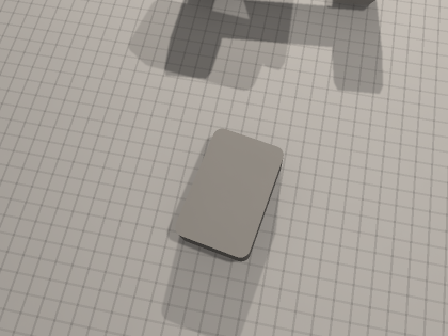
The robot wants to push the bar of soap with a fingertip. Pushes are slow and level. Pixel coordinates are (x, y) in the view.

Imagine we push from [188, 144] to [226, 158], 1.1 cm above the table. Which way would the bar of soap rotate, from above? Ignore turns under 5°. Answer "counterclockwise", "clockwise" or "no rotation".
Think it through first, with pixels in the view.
In the view, it goes mostly right.
The center of mass is at [231, 194].
The push's line passes above the center of mass.
Pushing right, above the center of mass, turns it clockwise.
Answer: clockwise
